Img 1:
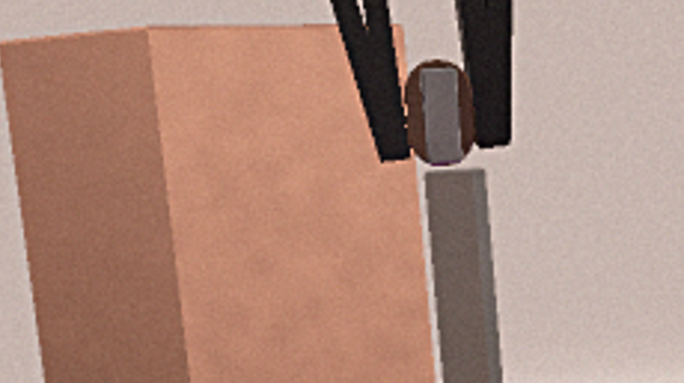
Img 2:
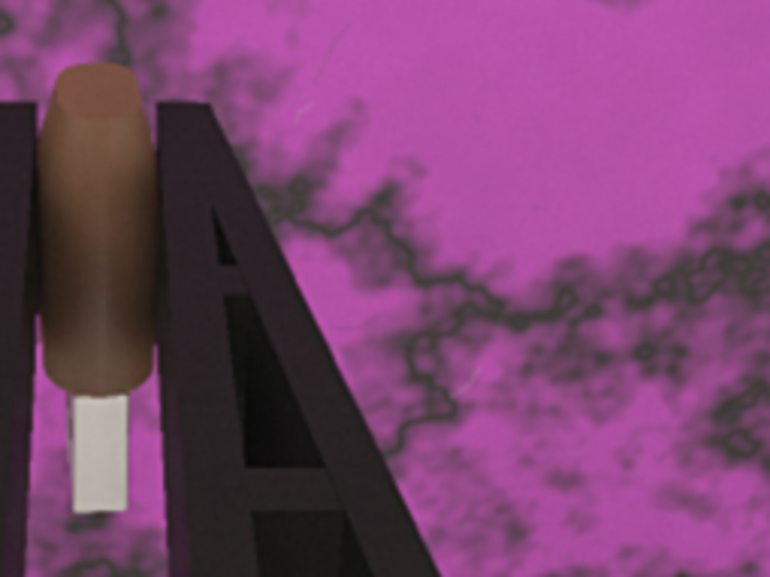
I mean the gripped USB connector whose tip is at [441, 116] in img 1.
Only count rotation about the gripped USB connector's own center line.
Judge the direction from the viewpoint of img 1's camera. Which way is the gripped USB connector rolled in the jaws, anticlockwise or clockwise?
Clockwise
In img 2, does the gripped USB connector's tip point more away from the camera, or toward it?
Away
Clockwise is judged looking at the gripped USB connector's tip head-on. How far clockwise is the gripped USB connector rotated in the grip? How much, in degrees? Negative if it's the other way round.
4
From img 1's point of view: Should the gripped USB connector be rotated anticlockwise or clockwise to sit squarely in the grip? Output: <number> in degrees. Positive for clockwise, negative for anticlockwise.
-4
